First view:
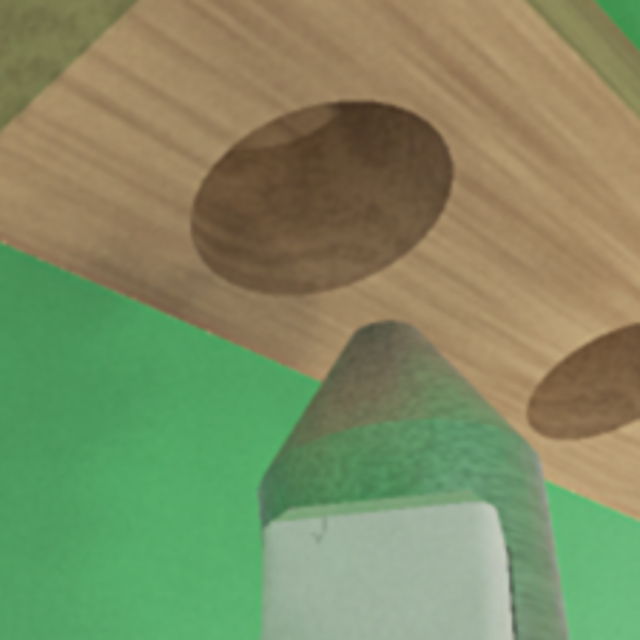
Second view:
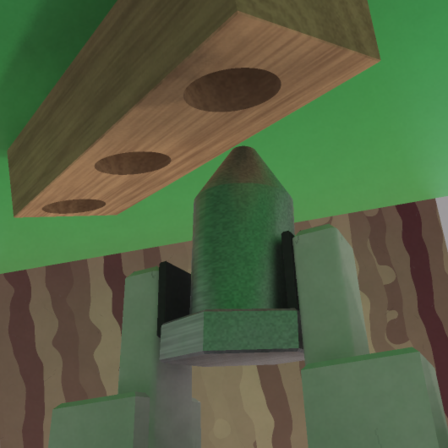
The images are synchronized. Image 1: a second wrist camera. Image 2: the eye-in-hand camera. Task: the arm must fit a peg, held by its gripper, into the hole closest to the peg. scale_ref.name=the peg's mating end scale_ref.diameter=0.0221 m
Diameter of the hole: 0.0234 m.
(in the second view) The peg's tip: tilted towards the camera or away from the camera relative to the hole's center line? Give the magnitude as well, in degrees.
away, 12°
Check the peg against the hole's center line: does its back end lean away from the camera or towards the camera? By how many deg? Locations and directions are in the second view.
towards, 12°
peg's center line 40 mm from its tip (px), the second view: (244, 324)
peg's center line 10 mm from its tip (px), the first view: (398, 447)
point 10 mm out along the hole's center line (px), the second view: (240, 131)
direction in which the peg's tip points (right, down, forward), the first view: [-0.16, -0.92, 0.37]
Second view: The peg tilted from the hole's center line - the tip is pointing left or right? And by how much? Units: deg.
right, 8°
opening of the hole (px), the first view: (326, 205)
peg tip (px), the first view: (385, 339)
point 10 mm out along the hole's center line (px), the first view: (364, 292)
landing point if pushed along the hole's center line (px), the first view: (326, 205)
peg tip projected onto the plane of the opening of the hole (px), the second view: (233, 92)
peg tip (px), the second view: (243, 152)
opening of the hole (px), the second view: (233, 91)
